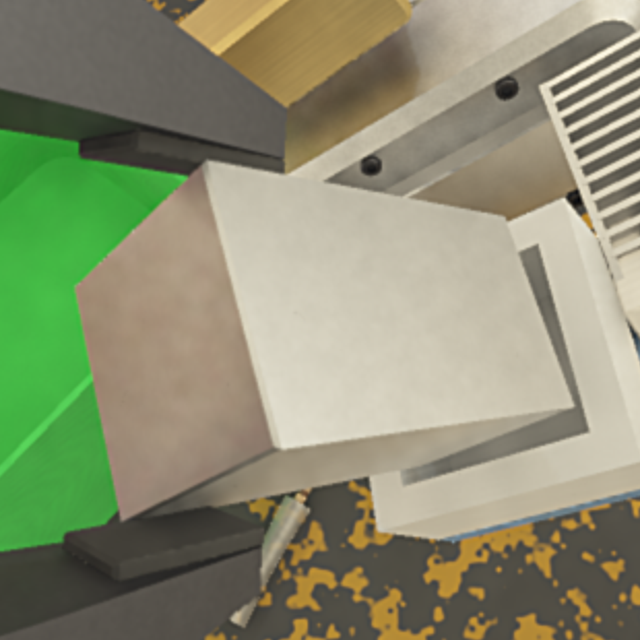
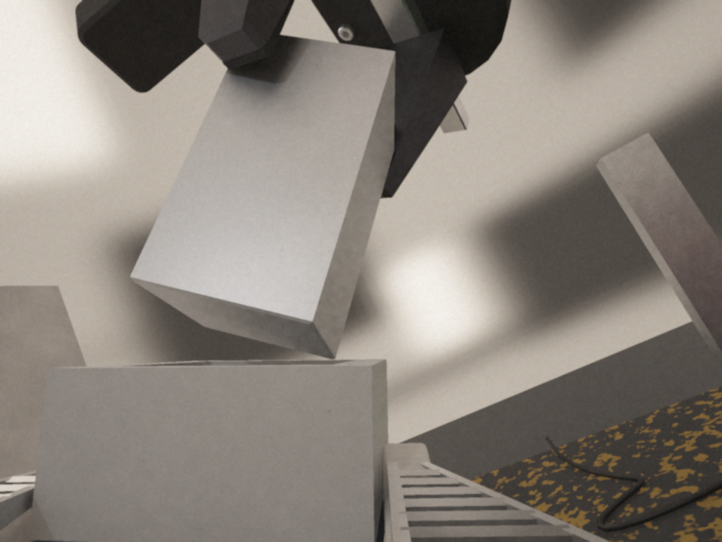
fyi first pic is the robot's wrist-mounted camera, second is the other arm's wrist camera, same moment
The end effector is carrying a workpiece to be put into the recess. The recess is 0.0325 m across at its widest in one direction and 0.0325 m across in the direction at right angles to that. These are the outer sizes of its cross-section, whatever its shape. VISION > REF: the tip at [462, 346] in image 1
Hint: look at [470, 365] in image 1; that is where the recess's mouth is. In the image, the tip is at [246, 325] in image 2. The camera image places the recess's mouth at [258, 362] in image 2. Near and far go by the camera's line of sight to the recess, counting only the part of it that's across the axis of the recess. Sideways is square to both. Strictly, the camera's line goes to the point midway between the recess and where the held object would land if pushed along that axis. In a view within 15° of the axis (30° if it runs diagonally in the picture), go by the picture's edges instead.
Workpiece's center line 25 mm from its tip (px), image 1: [350, 349]
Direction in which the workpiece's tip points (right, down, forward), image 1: [0.68, 0.00, 0.73]

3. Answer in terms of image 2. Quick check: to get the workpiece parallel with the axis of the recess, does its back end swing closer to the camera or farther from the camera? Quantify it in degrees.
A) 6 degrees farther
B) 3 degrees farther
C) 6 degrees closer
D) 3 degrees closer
C

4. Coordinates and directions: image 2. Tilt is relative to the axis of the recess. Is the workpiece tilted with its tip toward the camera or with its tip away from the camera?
It's tilted 6° with its tip toward the camera.

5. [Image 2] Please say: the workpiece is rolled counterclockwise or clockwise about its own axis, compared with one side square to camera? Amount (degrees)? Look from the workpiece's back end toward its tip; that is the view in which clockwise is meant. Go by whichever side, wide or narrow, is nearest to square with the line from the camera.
21 degrees clockwise
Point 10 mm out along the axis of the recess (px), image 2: [259, 307]
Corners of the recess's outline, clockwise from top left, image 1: [373, 312], [538, 243], [590, 432], [402, 486]
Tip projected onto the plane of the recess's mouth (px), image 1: [480, 357]

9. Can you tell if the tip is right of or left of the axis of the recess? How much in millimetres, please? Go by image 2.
2 mm left
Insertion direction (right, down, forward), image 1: [0.54, 0.27, 0.80]
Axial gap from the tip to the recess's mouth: 7 mm
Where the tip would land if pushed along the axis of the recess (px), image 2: [245, 362]
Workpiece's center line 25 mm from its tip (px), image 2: [288, 207]

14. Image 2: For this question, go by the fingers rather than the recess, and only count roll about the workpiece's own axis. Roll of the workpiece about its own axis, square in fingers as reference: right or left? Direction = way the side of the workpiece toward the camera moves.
Right
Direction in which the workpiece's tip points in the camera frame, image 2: [-0.25, 0.91, -0.34]

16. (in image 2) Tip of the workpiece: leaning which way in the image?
Left

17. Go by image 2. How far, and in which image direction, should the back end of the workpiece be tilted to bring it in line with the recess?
17° to the left

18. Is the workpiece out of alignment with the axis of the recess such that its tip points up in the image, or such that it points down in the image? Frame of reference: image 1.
Up
